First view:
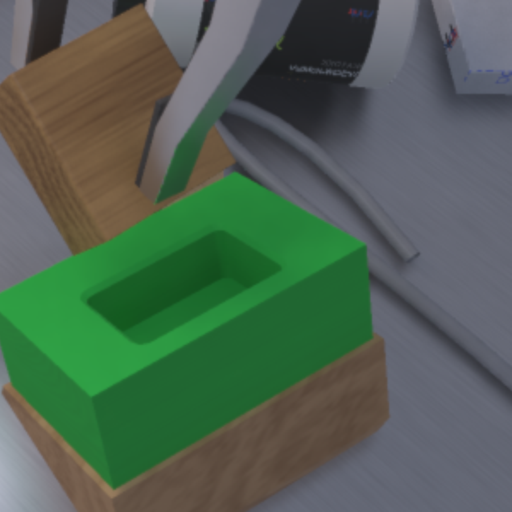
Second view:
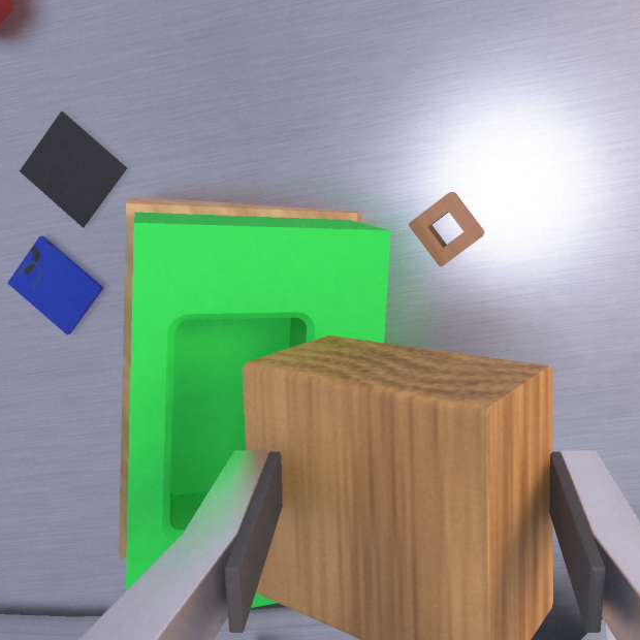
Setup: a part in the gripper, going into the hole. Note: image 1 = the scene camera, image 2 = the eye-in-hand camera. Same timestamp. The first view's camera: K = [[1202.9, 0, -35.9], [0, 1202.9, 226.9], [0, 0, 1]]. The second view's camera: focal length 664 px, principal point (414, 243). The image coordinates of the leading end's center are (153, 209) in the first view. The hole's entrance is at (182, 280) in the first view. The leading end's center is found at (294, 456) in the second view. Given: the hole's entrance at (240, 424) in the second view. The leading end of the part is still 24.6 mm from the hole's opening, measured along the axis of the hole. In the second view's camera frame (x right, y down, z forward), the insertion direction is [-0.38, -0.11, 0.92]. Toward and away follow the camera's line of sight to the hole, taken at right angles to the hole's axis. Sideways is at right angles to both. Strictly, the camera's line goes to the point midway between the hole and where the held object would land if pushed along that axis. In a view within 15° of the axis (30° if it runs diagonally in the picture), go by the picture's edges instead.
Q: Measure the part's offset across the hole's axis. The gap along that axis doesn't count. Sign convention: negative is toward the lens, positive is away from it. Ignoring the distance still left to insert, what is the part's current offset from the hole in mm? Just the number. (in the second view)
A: 4
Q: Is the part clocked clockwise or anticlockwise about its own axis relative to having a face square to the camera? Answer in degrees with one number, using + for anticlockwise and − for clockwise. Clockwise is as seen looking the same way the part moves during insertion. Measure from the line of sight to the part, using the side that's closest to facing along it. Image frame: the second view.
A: 30
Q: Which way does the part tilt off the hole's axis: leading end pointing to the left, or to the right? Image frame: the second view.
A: Left
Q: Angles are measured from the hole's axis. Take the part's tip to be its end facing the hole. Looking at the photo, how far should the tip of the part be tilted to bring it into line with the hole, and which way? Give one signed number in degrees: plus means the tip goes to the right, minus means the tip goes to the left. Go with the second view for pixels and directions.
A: 33°
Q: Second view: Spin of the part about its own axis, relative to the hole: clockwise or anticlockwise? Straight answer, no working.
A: Anticlockwise
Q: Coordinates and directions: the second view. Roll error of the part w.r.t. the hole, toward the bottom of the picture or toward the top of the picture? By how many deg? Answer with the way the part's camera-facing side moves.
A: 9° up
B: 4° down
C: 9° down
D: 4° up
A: B
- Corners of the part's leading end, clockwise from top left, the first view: (72, 256), (194, 181), (238, 161), (108, 241)
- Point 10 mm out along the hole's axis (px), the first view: (177, 256)
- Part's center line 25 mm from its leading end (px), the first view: (116, 145)
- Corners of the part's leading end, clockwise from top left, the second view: (241, 363), (332, 333), (339, 532), (252, 595)
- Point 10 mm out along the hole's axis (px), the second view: (246, 438)
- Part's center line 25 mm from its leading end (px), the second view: (376, 478)
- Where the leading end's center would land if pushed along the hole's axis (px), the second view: (276, 421)
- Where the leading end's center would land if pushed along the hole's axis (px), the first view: (164, 268)
